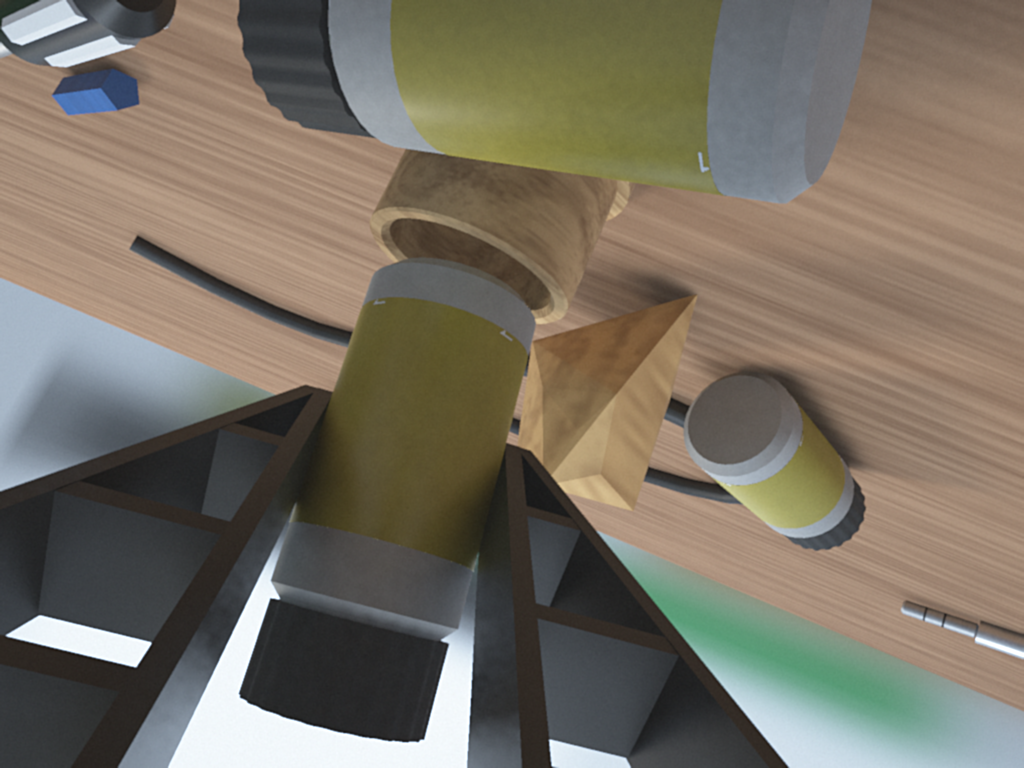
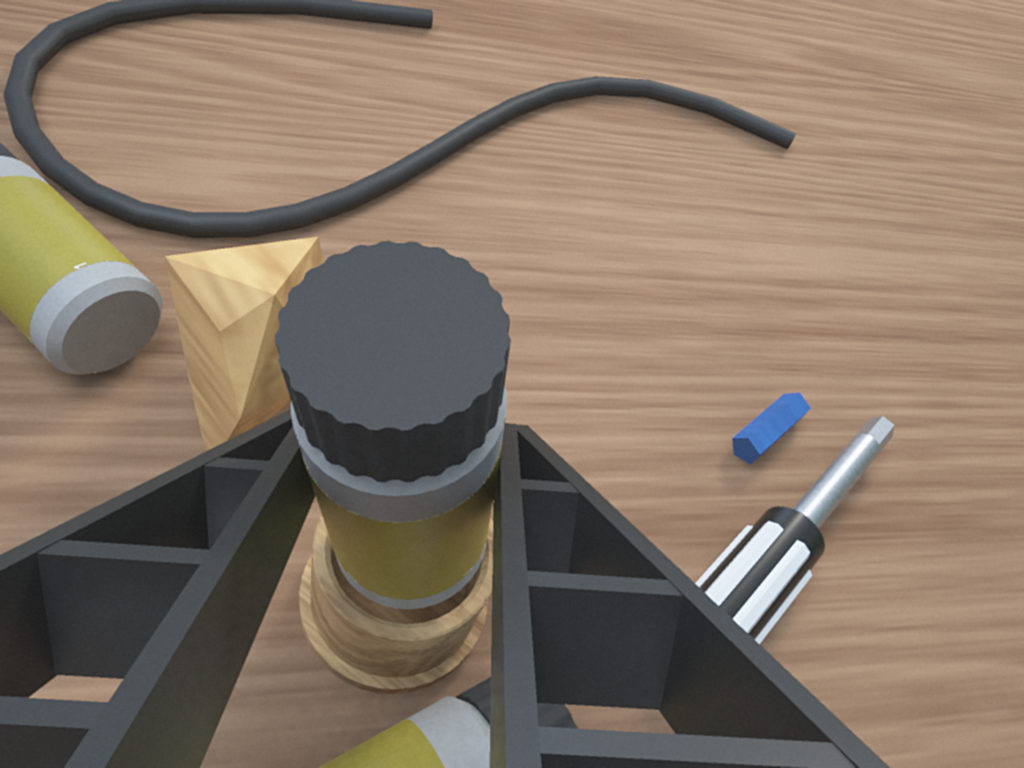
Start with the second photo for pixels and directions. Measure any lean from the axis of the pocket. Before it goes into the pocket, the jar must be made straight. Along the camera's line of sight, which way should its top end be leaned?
Away from the camera

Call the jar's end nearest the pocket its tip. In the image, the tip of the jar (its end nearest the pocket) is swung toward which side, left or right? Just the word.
right

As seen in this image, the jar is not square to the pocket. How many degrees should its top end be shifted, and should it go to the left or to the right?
7.1 degrees, to the right

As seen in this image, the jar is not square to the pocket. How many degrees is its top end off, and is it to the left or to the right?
7.1 degrees, to the left
